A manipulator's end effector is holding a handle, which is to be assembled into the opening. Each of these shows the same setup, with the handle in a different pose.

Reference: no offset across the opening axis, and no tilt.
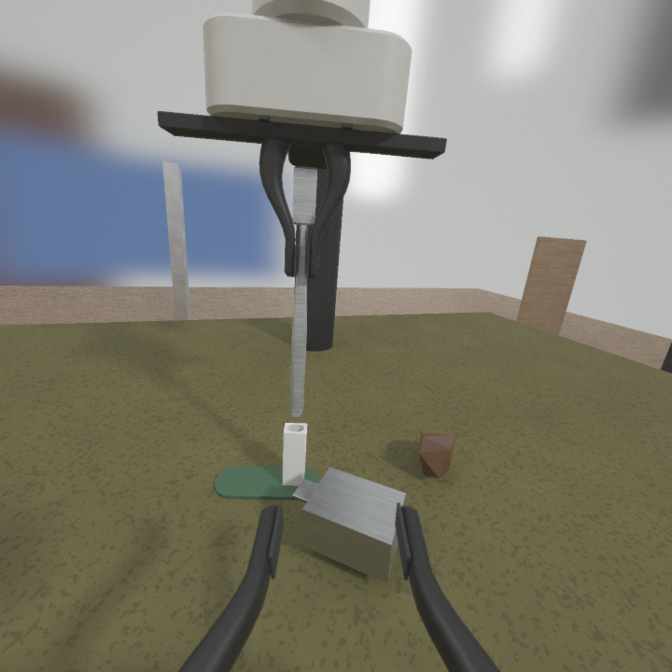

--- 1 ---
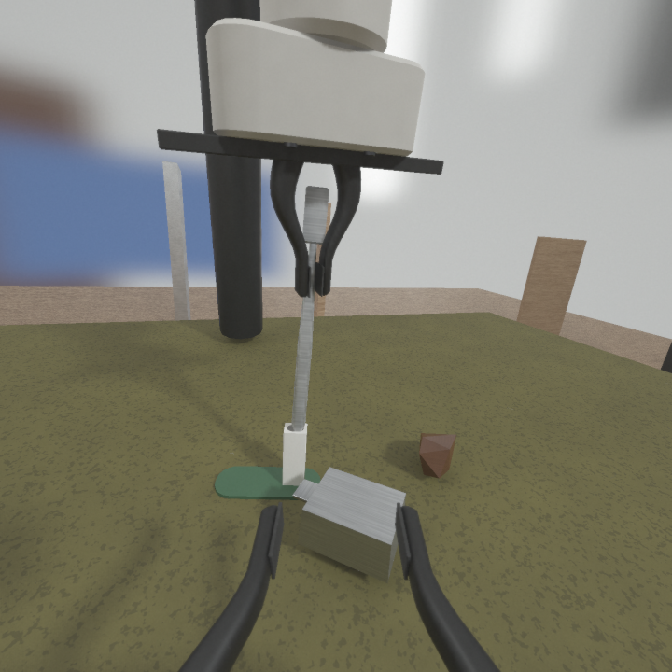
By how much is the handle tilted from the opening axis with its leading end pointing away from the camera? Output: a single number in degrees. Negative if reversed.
0

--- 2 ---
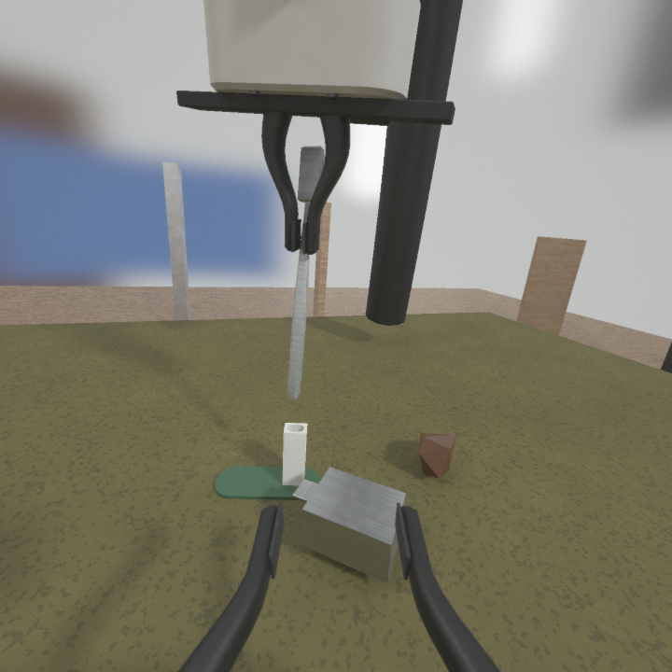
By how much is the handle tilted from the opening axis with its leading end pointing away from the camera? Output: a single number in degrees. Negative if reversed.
-5
